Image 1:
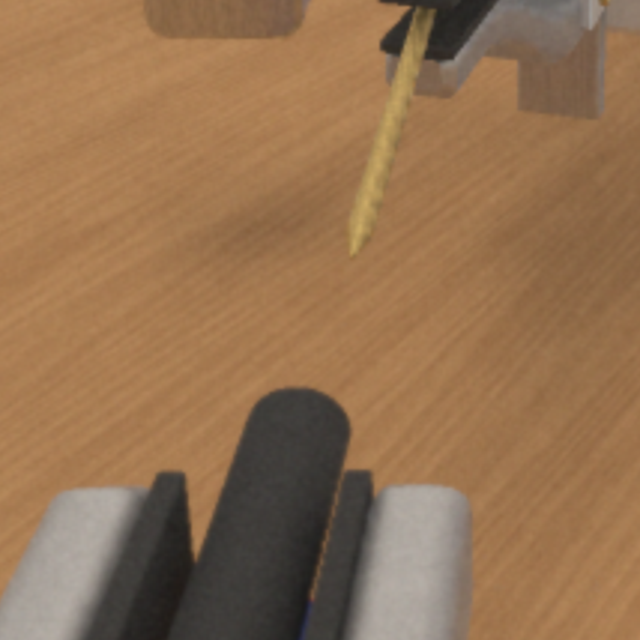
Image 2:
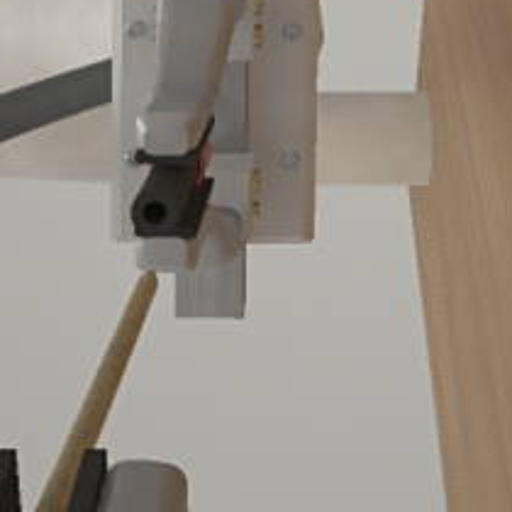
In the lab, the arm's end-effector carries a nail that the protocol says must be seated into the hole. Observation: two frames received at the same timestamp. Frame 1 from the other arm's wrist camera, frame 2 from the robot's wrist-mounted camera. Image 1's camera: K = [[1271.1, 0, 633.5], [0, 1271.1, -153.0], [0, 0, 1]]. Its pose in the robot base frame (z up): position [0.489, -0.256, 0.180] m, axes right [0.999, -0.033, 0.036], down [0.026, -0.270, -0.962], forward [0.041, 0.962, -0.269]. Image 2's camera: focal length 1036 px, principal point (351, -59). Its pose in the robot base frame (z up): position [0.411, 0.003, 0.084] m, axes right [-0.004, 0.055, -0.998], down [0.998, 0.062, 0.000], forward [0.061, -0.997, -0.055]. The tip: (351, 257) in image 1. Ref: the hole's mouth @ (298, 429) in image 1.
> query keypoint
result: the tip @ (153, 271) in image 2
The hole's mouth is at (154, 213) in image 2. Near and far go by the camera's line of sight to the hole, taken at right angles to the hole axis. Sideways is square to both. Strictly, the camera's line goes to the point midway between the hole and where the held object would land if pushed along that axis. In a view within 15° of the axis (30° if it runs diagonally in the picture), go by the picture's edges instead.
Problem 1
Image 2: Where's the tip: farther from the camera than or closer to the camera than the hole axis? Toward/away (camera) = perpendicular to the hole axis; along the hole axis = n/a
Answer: closer

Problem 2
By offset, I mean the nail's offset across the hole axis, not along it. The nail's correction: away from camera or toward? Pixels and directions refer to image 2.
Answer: Away from the camera.
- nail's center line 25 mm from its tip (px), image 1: (389, 133)
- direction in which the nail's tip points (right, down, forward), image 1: [0.03, 0.29, -0.96]
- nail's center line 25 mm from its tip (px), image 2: (119, 351)
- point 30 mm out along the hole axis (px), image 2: (120, 282)
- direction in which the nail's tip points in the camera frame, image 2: [-0.03, -0.06, 1.00]
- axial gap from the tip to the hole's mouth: 28.8 mm
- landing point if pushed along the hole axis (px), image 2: (180, 206)
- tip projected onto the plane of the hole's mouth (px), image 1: (286, 474)
